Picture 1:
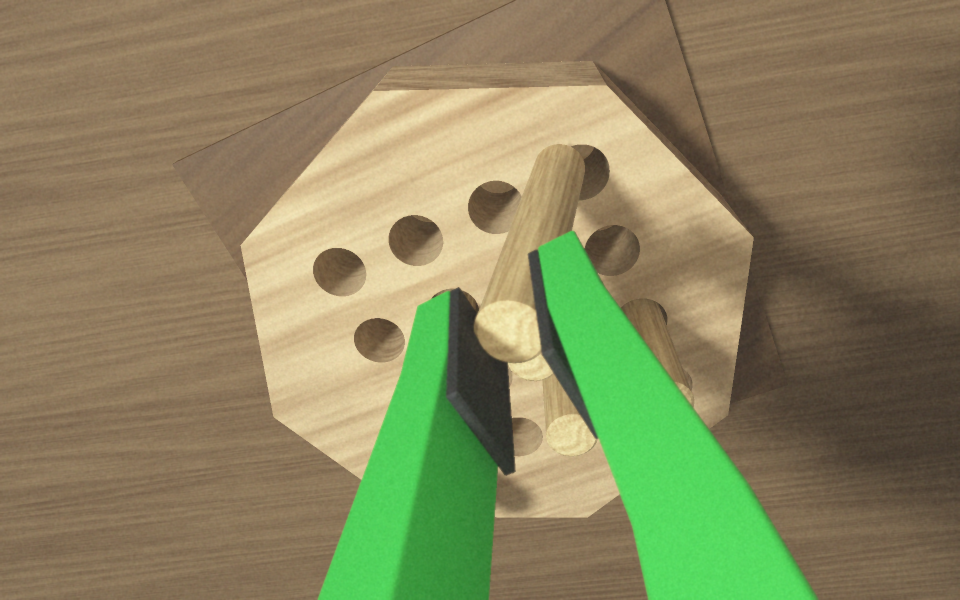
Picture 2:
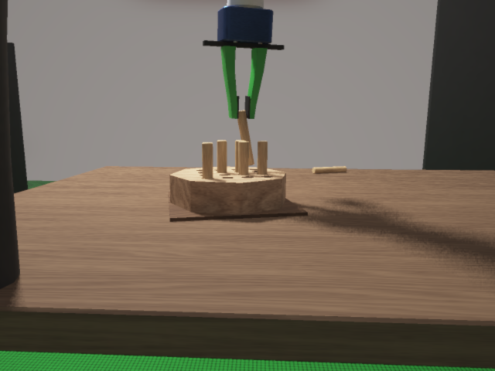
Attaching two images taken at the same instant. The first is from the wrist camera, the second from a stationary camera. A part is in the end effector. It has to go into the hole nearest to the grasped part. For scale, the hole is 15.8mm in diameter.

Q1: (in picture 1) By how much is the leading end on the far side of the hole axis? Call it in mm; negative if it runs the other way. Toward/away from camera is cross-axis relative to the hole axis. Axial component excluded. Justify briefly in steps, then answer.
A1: Picture 1: leading end at [559, 167], hole at [580, 172]
Picture 2: leading end at [250, 165], hole at [253, 169]
Let g be the gap along the axis, d the offset away from picture 1's camera, and s the offset to the right in picture 1
s ≈ -5.0 mm
In picture 1 it looks -2.9 mm out along the axis: 0.31 g + 0.95 d + 0.04 s = -2.9
In picture 2 it looks 6.3 mm out along the axis: 0.99 g - 0.13 d + 0.01 s = 6.3
Solving: g = 5.8 mm, d = -4.7 mm
Answer: -4.7
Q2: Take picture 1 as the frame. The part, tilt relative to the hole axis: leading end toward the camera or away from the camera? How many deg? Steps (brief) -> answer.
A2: Leading end at [559, 167]
50 mm back along its center line: [533, 257]
If it were straight, that would be at [574, 239]
The difference has a component of 9.2 px away from the camera
At about 4.49 px/mm, that's 9.2 / 4.49 = 2.0 mm
Its rear end leans asin(2.0 / 50) = 2° that way, so its leading end points toward the camera
Answer: Toward, 2°
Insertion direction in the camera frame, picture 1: [0.04, -0.45, 0.89]
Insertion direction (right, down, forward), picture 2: [-0.01, 0.98, 0.18]
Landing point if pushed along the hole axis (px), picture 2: [249, 168]
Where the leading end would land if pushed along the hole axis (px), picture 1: [558, 160]
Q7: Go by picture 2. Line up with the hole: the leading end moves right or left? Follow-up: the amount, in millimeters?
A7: Right, 5.3 mm
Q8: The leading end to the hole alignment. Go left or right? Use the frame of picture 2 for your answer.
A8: Right
